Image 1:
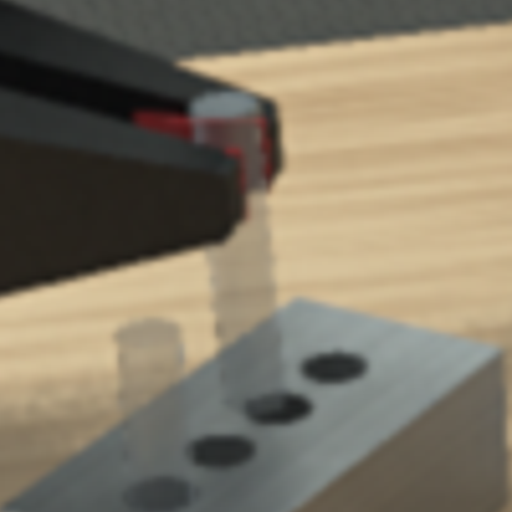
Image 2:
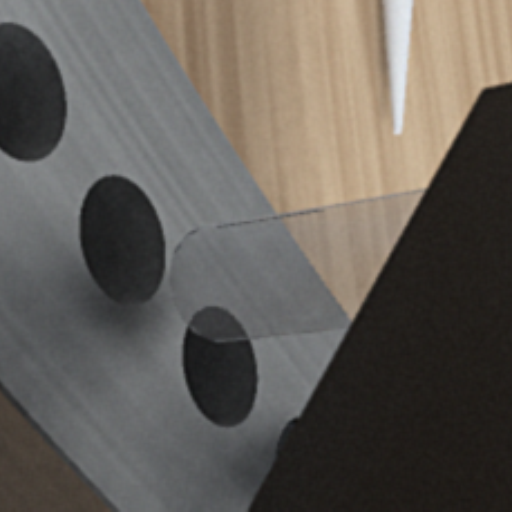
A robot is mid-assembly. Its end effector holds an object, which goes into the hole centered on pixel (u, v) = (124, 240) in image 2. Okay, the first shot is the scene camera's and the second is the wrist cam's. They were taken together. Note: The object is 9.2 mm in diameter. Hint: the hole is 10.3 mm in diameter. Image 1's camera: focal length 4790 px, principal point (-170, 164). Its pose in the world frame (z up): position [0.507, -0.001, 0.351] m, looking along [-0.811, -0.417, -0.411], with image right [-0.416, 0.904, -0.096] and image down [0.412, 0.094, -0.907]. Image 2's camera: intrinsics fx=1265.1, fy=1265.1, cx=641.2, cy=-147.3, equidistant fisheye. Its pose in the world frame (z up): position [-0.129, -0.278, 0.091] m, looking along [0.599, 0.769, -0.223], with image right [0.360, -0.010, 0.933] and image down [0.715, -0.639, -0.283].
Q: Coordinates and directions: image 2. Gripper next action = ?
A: Move the object 4.4 mm up in the image and 3.9 mm toward the camera. Then slide it straight in.
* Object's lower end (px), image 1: (255, 401)
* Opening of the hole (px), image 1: (278, 408)
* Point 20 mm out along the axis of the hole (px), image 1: (270, 285)
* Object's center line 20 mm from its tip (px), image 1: (242, 275)
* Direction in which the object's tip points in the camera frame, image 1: [0.13, 0.91, 0.39]
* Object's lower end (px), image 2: (204, 284)
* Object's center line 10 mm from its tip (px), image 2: (307, 271)
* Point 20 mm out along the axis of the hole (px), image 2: (339, 199)
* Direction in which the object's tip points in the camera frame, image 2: [-0.93, 0.26, 0.26]
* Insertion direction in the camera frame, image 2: [-0.93, 0.28, 0.22]
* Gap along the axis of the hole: 4.0 mm
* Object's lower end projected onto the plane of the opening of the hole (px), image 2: (165, 290)
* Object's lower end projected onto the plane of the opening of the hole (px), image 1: (257, 426)
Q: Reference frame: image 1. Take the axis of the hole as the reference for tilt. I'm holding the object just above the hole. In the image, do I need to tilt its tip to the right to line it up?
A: No
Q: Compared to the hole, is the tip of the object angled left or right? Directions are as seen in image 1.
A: Right.
